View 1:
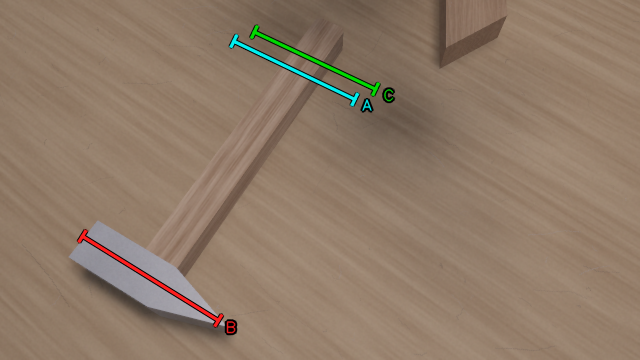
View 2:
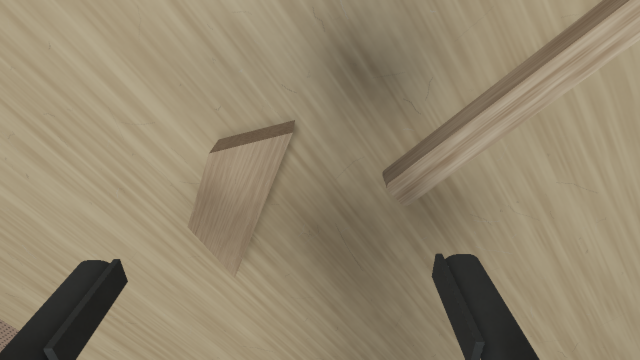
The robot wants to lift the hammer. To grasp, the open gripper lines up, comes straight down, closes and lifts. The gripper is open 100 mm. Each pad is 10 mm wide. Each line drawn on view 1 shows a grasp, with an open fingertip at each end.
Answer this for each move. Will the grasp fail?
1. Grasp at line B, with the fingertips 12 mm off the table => Yes.
